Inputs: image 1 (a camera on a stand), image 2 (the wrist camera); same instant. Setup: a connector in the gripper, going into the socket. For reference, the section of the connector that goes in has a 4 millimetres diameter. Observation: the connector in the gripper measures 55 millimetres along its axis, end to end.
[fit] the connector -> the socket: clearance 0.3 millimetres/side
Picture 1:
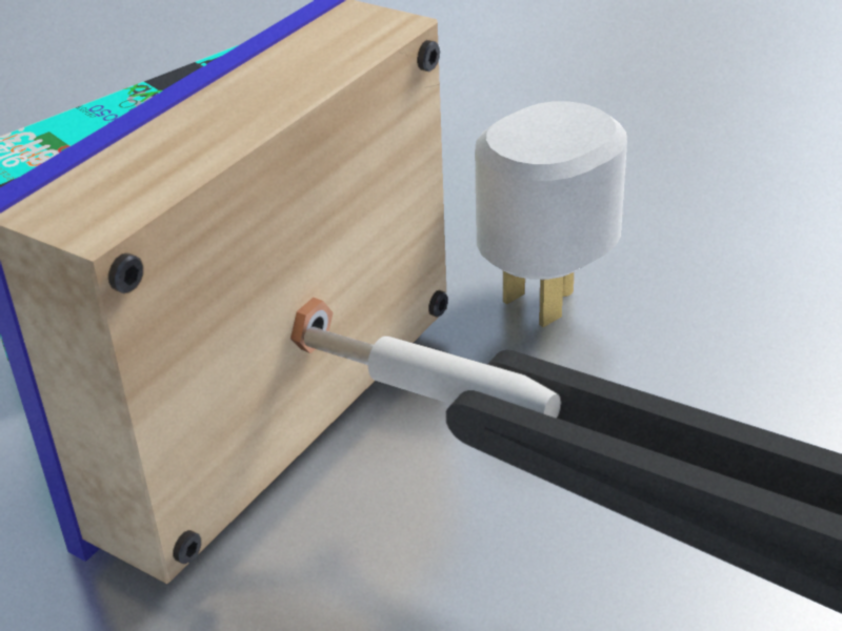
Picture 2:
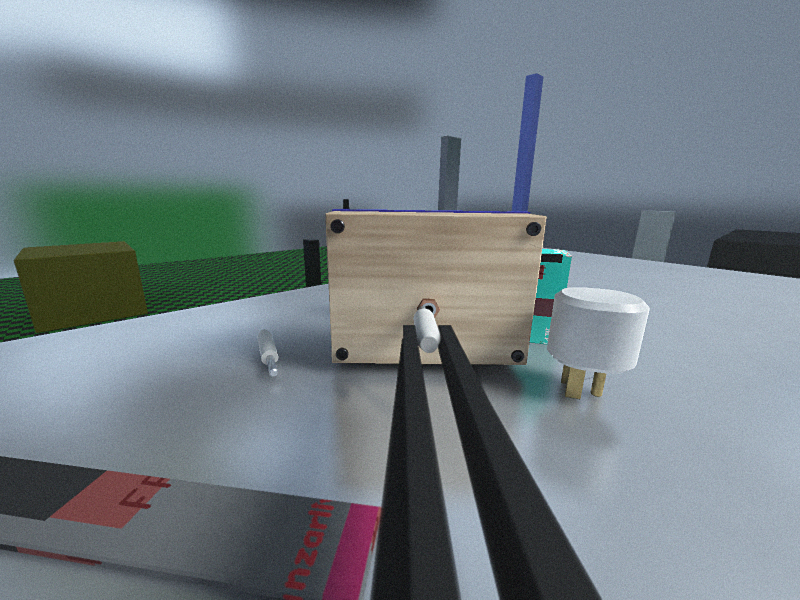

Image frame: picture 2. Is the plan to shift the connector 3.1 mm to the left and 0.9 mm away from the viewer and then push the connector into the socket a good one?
No. That move goes the wrong way. Swing the connector's rear end 7° away from the viewer, pivoting on its tip. Move the connector 3.1 mm to the right and 0.9 mm away from the viewer. Then guide it straight in.
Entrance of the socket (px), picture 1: (316, 327)
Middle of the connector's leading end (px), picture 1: (308, 336)
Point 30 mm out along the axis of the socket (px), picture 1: (446, 376)
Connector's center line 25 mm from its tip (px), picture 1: (412, 367)
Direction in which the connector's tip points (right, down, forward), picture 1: [-0.81, -0.22, 0.54]
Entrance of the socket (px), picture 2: (428, 309)
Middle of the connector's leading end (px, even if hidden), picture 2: (421, 309)
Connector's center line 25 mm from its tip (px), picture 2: (424, 322)
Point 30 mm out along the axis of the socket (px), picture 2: (435, 334)
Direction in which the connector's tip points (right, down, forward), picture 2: [0.03, -0.17, 0.98]
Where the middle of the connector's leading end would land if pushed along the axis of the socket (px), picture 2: (421, 309)
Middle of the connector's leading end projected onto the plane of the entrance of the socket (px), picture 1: (307, 335)

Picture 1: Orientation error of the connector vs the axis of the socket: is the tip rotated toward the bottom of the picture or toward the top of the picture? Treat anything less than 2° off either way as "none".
Down

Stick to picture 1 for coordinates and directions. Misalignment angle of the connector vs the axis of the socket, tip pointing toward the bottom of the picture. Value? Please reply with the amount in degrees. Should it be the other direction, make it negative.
3
